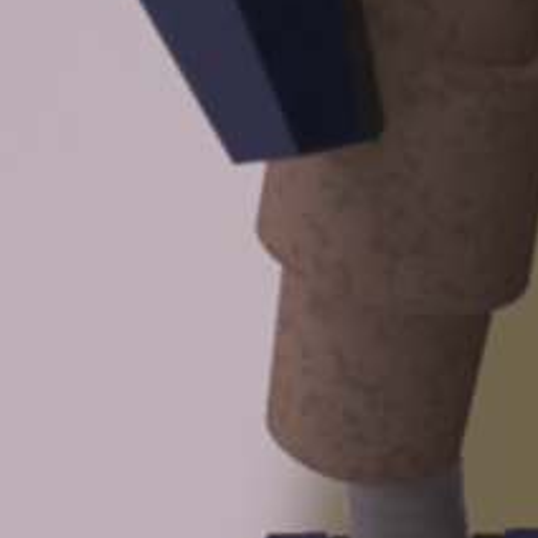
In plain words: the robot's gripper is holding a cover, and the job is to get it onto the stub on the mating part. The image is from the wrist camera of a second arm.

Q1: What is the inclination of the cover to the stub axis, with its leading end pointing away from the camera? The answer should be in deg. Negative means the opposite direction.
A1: -1

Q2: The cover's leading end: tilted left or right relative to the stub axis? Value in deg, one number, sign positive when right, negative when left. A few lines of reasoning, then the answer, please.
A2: Leading end at (364, 433)
20 mm back along its center line: (416, 128)
If it were straight, that would be at (320, 126)
The difference has a component of 95.3 px right
At about 18.32 px/mm, that's 95.3 / 18.32 = 5.2 mm
Its back end leans asin(5.2 / 20) = 15° that way, so its leading end points left
Answer: -15
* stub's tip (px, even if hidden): (400, 453)
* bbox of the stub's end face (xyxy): [349, 424, 450, 482]
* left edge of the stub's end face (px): (350, 458)
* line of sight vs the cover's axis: 58°
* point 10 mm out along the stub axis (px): (384, 320)
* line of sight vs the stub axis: 55°
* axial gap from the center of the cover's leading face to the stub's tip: 2.3 mm
